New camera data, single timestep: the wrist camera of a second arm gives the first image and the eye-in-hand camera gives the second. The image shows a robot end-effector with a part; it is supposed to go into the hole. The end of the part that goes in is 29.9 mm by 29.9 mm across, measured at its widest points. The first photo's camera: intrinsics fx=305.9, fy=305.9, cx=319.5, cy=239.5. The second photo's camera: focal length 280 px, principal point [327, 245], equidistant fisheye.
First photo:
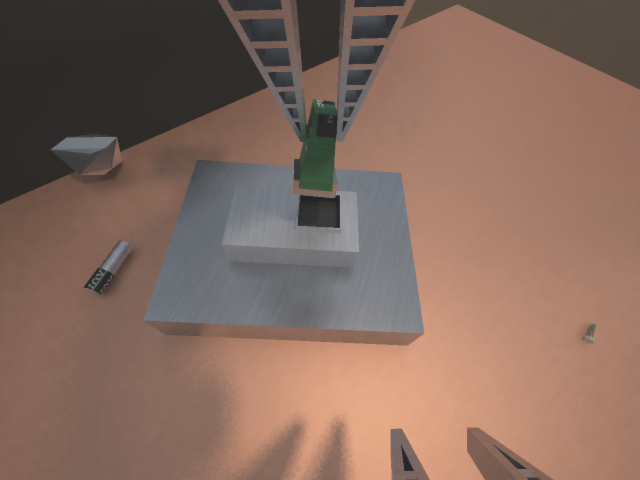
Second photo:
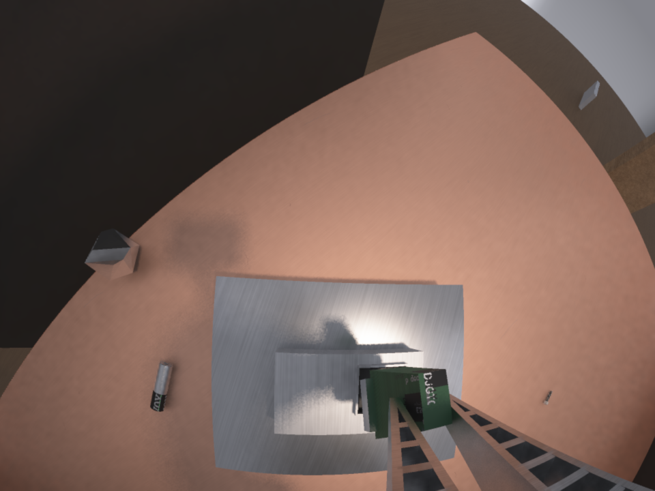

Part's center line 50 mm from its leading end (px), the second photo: [429, 400]
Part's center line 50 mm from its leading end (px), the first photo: [323, 115]
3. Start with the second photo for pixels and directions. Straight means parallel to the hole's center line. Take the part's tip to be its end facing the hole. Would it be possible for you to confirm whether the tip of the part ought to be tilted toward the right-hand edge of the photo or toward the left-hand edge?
It ought to be tilted toward the right-hand edge.
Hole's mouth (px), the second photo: [382, 390]
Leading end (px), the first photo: [313, 185]
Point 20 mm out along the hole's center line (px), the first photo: [320, 193]
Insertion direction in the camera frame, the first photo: [-0.06, 0.52, 0.85]
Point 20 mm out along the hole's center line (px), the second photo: [391, 398]
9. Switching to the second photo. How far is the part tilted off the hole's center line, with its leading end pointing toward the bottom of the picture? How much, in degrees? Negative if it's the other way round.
17
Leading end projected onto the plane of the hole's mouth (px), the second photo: [373, 390]
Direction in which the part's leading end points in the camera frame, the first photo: [-0.14, 0.74, 0.66]
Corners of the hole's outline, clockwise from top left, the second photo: [360, 369], [404, 367], [402, 409], [358, 412]
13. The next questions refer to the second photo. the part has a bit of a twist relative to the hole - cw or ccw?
ccw
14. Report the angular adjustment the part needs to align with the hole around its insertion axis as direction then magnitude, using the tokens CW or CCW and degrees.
CW 3
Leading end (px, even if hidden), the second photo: [386, 402]
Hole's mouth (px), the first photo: [319, 209]
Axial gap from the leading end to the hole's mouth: 28.7 mm
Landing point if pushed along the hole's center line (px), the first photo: [311, 209]
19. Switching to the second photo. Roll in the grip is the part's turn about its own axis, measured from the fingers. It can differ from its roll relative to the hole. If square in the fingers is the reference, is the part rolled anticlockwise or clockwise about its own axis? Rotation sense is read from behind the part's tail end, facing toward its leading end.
Anticlockwise
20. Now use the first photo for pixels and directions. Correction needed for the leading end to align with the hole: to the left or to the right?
Right
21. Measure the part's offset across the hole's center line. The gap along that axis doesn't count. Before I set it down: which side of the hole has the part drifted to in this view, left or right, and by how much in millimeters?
Left, 6.2 millimeters
